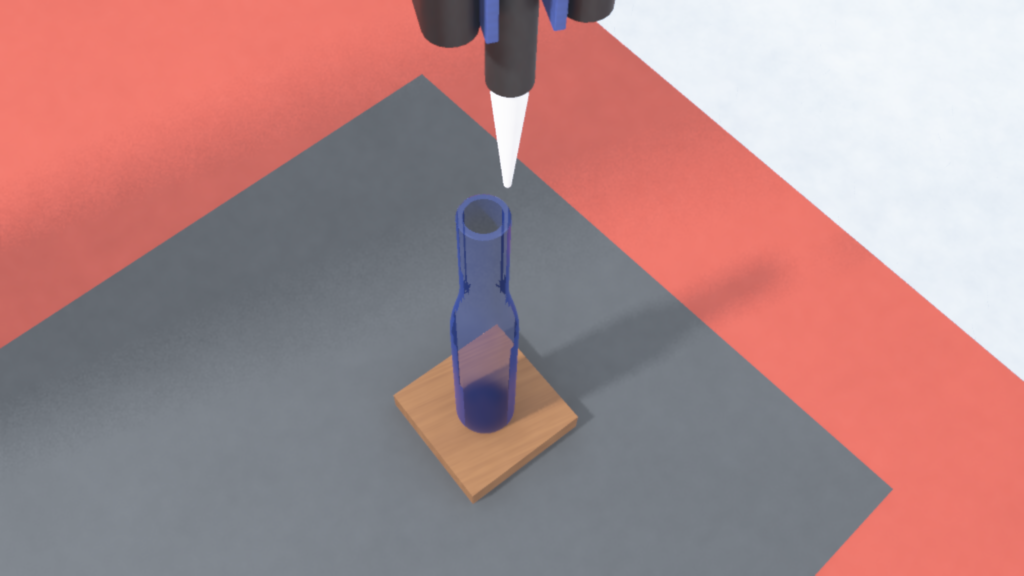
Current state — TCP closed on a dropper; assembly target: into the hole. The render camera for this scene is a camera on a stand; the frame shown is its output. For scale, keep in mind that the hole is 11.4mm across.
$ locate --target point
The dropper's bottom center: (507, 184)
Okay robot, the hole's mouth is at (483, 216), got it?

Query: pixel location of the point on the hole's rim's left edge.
(462, 216)

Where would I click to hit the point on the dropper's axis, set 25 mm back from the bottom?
(509, 119)

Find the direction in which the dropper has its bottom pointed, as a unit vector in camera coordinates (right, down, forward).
[-0.02, 0.50, 0.87]

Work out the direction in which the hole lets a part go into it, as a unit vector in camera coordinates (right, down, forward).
[-0.02, 0.50, 0.87]

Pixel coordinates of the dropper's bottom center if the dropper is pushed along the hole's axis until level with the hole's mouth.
(506, 227)

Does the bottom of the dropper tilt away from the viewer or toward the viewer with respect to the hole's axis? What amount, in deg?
0 degrees

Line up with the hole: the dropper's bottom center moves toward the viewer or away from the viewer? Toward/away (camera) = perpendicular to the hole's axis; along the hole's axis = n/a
Away

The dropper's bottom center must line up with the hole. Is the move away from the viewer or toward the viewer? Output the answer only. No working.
Away
